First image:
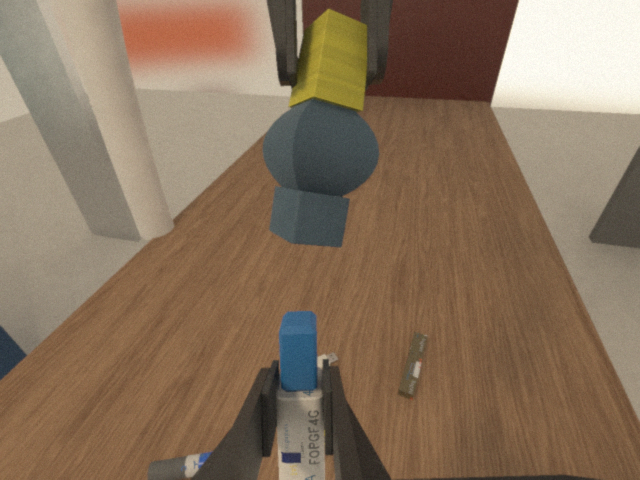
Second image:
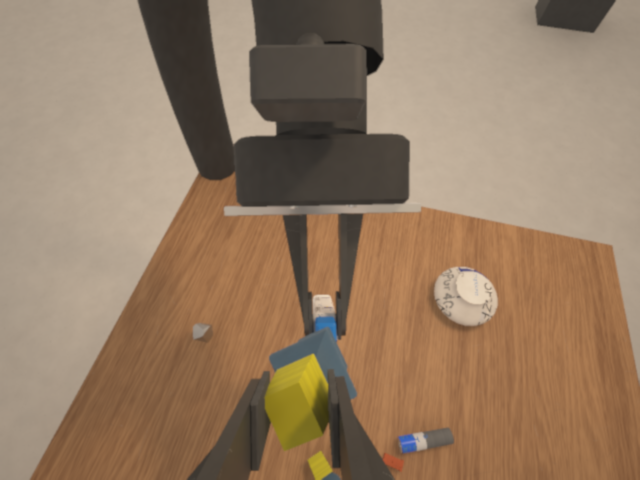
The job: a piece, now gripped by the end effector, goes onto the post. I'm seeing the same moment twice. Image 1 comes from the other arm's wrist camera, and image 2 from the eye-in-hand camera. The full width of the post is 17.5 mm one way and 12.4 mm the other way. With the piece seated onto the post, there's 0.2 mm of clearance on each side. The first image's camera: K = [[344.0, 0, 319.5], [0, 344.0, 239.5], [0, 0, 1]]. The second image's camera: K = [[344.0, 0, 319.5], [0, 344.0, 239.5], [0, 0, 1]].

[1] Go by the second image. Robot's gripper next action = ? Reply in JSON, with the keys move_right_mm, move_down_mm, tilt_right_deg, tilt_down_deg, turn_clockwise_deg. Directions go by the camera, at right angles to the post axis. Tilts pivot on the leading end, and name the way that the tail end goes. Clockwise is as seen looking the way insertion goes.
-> {"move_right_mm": 2.5, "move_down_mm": -0.3, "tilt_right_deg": 10, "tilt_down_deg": -1, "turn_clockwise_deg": 25}
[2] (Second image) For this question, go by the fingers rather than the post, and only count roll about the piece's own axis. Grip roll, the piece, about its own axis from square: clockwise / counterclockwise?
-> Counterclockwise
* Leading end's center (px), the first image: (303, 238)
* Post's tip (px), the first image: (298, 318)
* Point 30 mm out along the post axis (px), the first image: (295, 232)
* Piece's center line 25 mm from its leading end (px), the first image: (315, 163)
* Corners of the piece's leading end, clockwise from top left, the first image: (268, 230), (313, 234), (343, 247), (290, 243)
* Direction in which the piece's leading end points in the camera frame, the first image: [-0.16, 0.98, 0.14]
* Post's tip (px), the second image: (326, 338)
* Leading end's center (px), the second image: (323, 353)
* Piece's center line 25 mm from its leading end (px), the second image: (314, 371)
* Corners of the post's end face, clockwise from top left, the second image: (318, 326), (333, 326), (333, 350), (318, 350)
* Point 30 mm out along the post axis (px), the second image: (328, 354)
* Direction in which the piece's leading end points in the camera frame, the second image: [0.16, 0.01, 0.99]
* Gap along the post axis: 27.9 mm
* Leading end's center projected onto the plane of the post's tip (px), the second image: (321, 339)
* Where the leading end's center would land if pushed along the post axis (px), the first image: (305, 317)
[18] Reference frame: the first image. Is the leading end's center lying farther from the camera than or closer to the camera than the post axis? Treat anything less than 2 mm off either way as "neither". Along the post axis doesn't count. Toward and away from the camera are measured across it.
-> neither
